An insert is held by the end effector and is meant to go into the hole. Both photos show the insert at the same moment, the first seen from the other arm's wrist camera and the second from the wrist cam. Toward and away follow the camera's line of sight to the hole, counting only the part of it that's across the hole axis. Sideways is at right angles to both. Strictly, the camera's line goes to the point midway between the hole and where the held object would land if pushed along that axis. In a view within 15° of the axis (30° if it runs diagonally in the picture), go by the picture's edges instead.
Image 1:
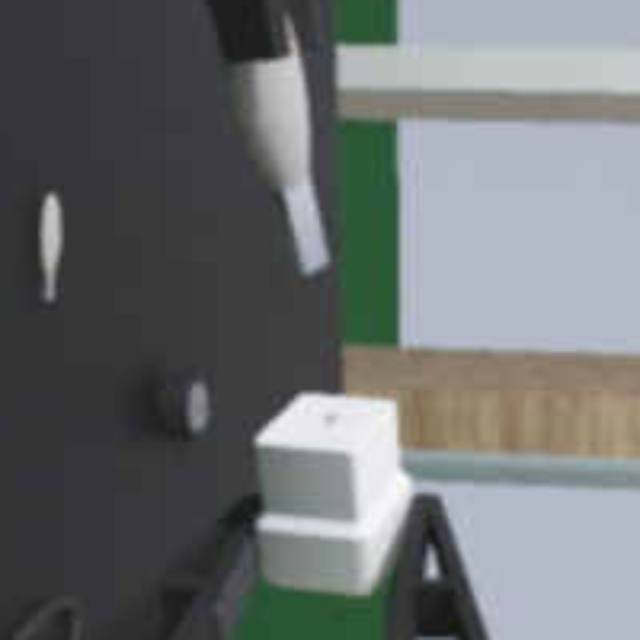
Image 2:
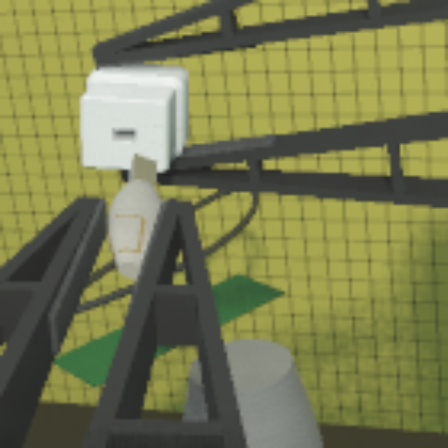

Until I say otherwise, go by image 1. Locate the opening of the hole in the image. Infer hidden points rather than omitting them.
(326, 420)
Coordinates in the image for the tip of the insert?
(312, 268)
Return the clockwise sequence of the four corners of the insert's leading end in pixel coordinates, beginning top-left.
(294, 274), (318, 261), (329, 262), (305, 276)
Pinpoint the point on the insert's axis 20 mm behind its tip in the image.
(272, 105)
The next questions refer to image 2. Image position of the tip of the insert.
(144, 161)
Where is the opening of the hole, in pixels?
(123, 135)
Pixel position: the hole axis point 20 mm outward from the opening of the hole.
(103, 169)
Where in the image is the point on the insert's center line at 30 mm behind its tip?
(135, 243)
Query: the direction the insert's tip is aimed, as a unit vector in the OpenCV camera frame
[-0.09, -0.45, 0.89]
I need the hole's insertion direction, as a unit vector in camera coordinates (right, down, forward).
[0.03, -0.37, 0.93]
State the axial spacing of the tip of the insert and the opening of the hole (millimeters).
25 mm
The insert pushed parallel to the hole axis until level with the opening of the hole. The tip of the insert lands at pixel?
(165, 119)
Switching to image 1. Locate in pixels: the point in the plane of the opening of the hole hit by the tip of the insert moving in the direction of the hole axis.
(330, 446)
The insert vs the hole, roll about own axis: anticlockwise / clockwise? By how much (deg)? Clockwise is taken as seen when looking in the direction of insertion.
Unclear from this view: probably between 34 degrees clockwise and 3 degrees anticlockwise. I'd look again from closer, or from another side.
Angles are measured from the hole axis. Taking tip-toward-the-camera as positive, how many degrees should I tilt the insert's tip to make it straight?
5 degrees
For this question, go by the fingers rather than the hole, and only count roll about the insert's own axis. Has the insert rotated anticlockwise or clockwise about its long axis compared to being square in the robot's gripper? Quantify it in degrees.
Can't tell exactly from this view: somewhere between 54 degrees clockwise and 17 degrees clockwise. A closer look or another angle would help.
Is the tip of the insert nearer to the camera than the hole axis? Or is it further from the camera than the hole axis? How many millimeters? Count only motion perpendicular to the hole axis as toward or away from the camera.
Nearer, 9 mm
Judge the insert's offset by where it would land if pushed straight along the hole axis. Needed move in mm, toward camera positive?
-9 mm
